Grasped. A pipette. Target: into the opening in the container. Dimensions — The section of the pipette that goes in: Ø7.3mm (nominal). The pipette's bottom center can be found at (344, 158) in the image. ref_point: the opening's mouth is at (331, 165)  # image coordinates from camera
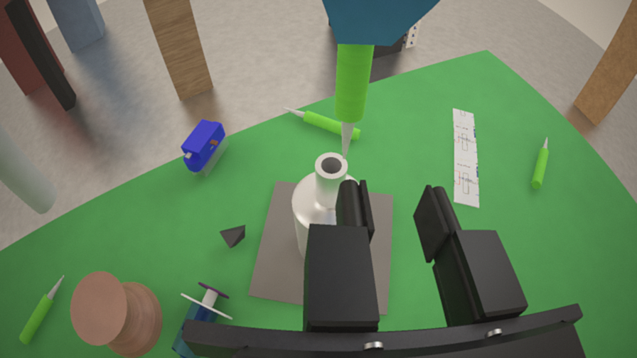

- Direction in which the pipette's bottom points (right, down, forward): [0.00, 0.55, 0.83]
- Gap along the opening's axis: 9.8 mm
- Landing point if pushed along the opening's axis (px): (342, 169)
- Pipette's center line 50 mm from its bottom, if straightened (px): (352, 82)

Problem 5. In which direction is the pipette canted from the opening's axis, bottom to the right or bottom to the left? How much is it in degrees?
0°

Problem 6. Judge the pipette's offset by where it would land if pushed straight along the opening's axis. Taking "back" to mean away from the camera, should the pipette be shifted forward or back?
back

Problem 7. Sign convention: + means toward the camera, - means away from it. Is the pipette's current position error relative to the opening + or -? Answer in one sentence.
The error is +.
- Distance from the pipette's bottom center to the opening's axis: 6.8 mm
